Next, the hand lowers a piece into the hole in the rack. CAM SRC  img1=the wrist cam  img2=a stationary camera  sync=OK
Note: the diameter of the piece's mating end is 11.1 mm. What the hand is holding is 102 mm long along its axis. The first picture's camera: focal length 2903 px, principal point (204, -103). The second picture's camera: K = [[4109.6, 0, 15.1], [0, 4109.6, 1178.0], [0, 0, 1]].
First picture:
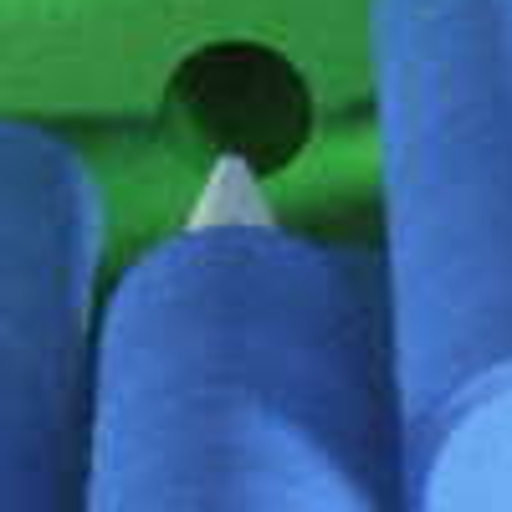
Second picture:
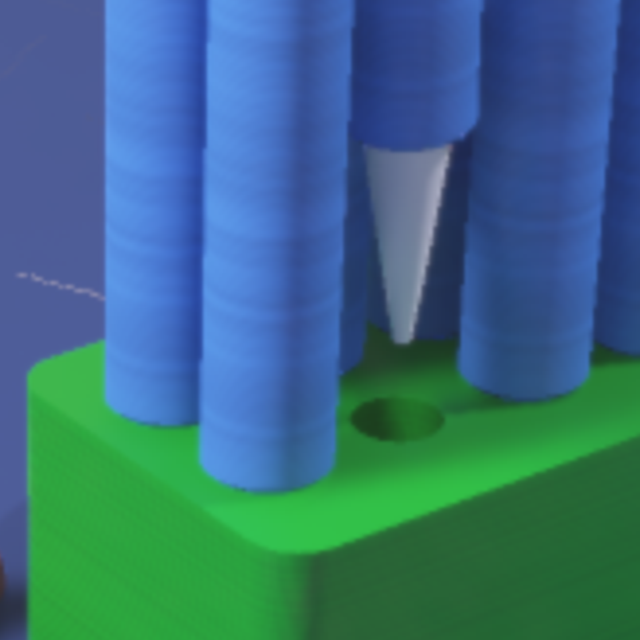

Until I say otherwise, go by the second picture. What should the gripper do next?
It's lined up and straight, so push it straight in.
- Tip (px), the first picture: (231, 169)
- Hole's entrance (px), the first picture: (236, 112)
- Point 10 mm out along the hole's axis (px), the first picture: (233, 164)
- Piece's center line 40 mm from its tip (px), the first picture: (235, 425)
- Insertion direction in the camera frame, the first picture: [0.03, -0.30, 0.95]
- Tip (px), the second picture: (402, 338)
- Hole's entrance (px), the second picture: (397, 419)
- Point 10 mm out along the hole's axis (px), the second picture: (400, 346)
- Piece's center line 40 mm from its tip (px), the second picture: (409, 29)
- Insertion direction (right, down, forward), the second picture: [0.01, 0.78, 0.63]
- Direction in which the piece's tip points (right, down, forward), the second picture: [0.04, 0.77, 0.64]
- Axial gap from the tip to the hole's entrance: 10.9 mm
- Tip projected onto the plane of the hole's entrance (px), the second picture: (398, 418)
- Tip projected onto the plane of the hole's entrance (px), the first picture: (235, 113)
